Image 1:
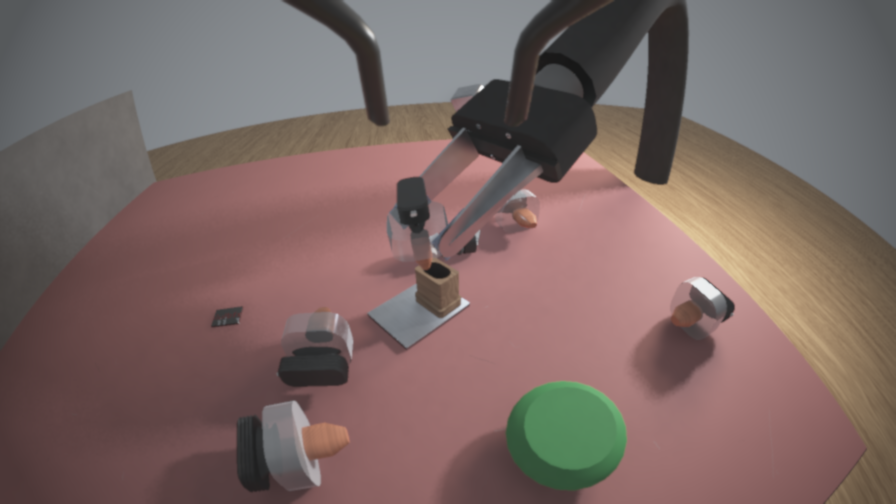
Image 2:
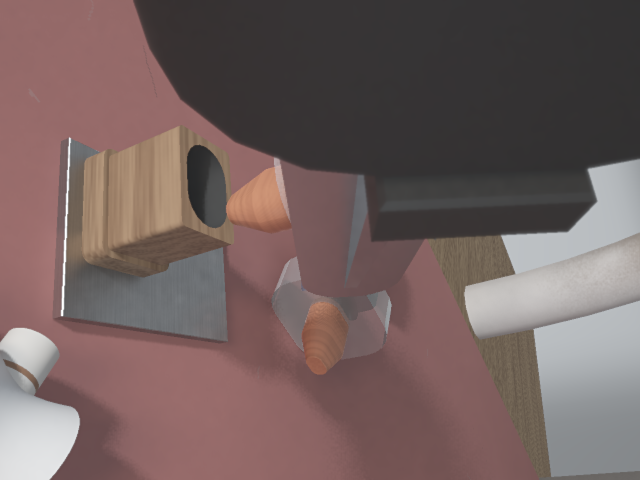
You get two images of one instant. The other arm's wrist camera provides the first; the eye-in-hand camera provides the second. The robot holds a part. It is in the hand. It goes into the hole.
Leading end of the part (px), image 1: [425, 265]
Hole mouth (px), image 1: [436, 270]
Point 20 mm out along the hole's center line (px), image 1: [435, 250]
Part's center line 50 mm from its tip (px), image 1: [415, 214]
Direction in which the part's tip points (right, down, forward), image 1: [0.11, 0.79, 0.60]
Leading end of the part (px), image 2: [234, 209]
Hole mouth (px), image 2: [207, 186]
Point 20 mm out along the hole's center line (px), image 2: [264, 165]
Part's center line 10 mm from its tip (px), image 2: [264, 202]
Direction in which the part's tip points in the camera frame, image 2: [-0.92, 0.19, 0.34]
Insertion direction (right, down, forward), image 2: [-0.87, 0.24, 0.42]
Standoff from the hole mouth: 4.5 mm
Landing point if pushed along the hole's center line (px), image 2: [222, 213]
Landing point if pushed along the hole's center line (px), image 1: [425, 270]
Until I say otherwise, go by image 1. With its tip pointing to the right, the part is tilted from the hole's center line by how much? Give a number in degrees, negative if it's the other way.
5.5
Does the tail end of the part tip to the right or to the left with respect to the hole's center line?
Left
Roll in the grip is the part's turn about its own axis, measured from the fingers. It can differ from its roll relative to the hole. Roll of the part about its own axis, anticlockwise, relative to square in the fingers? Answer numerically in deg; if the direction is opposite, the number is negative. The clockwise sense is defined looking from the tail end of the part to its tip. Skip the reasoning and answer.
-31.3
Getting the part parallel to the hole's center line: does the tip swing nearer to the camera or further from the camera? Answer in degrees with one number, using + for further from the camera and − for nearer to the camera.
-2.8
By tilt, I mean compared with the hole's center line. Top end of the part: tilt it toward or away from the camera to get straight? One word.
away
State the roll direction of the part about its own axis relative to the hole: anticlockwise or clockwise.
Clockwise
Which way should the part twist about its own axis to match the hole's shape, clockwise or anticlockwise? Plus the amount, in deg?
Anticlockwise, 37.3°
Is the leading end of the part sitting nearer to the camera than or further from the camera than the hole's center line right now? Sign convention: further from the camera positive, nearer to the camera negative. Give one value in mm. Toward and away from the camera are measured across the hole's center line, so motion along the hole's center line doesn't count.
1.1
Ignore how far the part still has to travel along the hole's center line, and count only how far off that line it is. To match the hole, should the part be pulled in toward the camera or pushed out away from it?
Pulled in
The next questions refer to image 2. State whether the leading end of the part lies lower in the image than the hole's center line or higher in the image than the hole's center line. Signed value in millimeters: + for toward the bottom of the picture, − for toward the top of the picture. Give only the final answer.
9.0
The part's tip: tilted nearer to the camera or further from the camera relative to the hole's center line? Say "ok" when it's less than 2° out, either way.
Nearer
